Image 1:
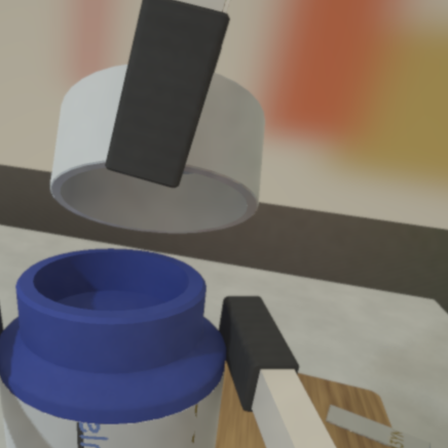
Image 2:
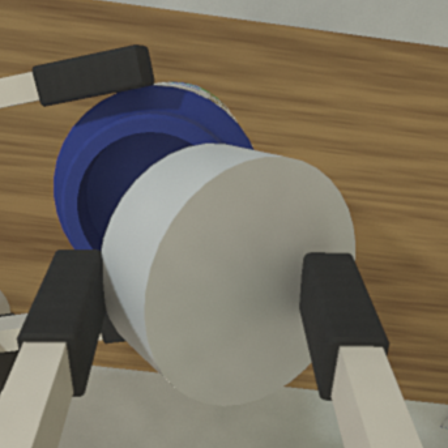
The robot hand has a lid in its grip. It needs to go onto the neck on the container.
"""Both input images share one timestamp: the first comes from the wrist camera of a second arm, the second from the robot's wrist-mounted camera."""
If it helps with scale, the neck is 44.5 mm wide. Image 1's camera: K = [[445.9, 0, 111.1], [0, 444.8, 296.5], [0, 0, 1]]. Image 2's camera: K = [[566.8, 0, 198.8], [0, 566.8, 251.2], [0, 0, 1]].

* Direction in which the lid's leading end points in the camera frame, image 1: [-0.11, 0.99, -0.12]
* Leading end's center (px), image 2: (205, 257)
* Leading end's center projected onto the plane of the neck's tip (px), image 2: (205, 239)
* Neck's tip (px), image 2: (152, 208)
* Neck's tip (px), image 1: (111, 276)
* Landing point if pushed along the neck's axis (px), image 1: (149, 260)
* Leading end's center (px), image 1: (151, 204)
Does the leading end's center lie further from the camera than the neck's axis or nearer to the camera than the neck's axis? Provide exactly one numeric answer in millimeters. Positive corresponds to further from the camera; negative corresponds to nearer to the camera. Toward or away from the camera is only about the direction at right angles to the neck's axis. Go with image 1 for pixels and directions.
11.6
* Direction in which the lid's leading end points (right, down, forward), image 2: [-0.52, -0.27, 0.81]
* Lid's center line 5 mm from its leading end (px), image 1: (153, 185)
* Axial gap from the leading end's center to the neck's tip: 14.6 mm
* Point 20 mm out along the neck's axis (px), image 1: (111, 191)
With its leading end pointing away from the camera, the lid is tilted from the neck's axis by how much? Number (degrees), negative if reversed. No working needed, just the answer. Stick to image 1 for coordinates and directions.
-32
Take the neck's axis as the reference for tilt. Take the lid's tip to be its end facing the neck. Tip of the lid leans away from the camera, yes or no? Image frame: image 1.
No
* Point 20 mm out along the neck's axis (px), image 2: (144, 230)
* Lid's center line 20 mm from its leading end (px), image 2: (260, 286)
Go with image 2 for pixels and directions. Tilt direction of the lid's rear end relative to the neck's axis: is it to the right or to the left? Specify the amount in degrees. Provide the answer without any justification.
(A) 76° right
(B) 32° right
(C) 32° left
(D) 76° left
B
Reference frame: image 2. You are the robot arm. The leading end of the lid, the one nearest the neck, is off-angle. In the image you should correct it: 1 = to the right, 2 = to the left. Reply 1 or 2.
1
